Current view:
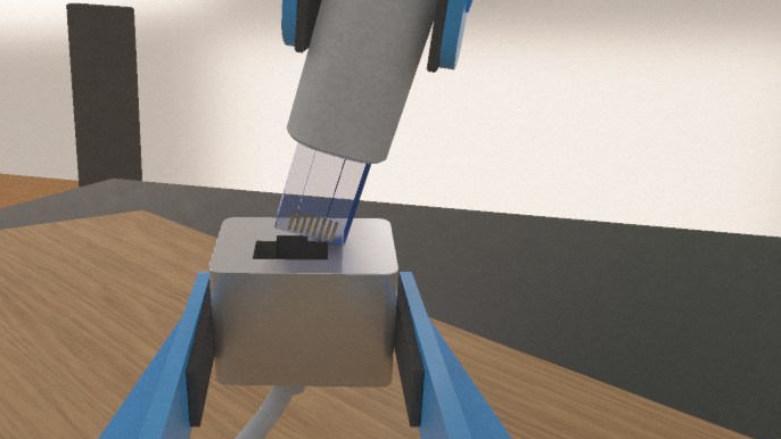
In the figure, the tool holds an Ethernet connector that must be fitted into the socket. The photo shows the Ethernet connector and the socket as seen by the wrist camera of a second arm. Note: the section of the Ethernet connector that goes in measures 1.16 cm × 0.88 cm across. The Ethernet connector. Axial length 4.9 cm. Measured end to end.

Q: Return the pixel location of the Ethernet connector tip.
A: (309, 230)
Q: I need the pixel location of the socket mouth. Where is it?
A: (291, 250)
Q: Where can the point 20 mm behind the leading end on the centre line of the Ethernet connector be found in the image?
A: (345, 114)
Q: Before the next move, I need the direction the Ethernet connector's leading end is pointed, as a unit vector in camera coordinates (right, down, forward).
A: [-0.27, 0.87, 0.41]
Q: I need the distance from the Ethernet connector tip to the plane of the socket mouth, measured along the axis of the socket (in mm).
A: 2
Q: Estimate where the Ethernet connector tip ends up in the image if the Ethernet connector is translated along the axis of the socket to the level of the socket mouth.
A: (309, 240)
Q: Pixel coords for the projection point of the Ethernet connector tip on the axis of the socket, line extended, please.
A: (290, 239)
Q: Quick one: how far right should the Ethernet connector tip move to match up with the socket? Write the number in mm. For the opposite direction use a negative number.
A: -3
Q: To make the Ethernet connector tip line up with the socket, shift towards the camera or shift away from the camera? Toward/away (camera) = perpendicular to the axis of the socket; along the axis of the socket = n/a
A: Towards
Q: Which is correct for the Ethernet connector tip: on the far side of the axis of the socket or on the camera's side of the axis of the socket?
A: Far side
